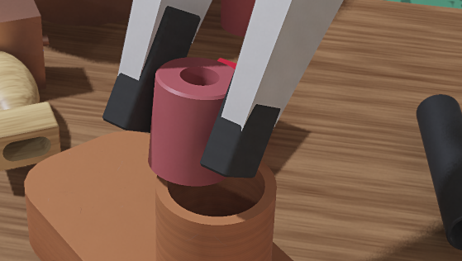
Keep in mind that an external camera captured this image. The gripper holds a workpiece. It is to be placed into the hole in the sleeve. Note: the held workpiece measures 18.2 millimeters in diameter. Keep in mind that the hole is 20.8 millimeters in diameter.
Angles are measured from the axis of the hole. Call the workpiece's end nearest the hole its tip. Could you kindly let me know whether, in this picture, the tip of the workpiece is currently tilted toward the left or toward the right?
The tip is tilted toward the left.
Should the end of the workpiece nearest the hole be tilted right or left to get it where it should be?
right
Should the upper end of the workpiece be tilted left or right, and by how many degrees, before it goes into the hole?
Left, 4 degrees
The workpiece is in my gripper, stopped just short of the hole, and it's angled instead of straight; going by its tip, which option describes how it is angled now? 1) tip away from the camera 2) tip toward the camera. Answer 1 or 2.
2
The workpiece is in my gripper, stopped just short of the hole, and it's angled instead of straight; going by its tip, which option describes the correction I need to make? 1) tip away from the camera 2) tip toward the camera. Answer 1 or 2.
1
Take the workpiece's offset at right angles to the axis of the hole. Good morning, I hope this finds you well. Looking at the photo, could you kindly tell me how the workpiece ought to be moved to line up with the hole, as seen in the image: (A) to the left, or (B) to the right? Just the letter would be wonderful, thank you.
B
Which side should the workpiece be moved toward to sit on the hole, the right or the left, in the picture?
right
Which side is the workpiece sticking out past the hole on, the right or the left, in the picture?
left
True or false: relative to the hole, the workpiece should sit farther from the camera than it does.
False
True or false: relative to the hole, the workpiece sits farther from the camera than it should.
True
